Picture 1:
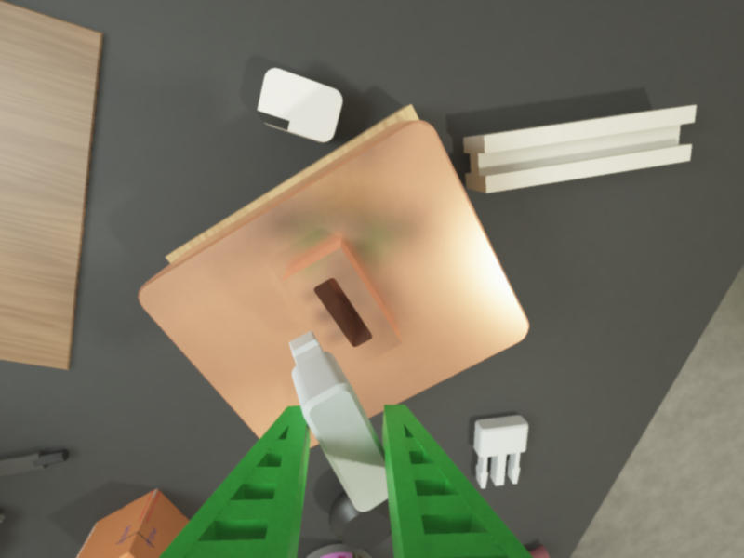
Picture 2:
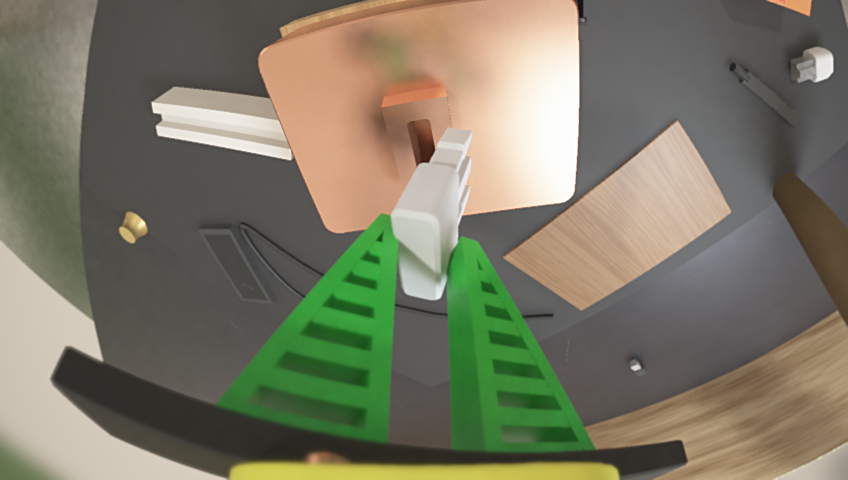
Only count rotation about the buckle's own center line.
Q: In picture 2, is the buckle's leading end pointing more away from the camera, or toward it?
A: Away

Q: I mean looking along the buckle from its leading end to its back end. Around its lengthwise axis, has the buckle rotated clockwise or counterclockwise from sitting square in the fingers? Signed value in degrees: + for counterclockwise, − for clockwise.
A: -25
